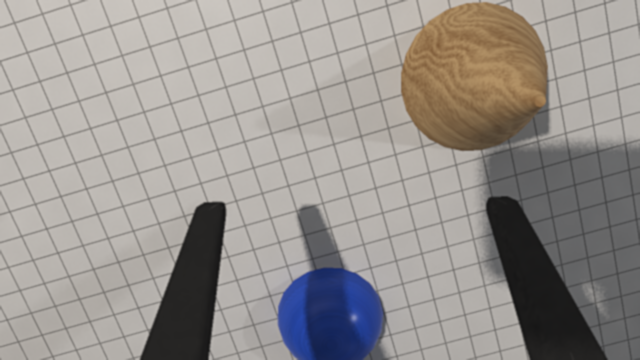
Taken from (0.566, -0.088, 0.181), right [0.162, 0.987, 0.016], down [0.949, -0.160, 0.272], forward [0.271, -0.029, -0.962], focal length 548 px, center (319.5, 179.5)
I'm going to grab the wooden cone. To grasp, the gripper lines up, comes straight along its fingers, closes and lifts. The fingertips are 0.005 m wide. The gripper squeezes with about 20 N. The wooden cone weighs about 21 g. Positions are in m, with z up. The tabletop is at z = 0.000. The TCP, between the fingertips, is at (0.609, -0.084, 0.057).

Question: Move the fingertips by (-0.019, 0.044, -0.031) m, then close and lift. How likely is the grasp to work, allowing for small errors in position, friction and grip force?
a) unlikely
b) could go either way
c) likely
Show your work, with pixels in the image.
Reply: Open fingertips: (382, 85) and (603, 81)
Their height above the table: 0.026 m
Way in: clear.
The fingers overlap it by 0.019 m from their tips.
Width at the pads: 0.026 m
Once gripped, the pads press on it about 25° from head-on.
Weight: about 21 g
Center of mass: (487, 83)
The pads can hold that.
Answer: c

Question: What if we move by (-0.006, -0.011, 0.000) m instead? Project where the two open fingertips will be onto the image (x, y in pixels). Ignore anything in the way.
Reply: (173, 192) and (436, 187)
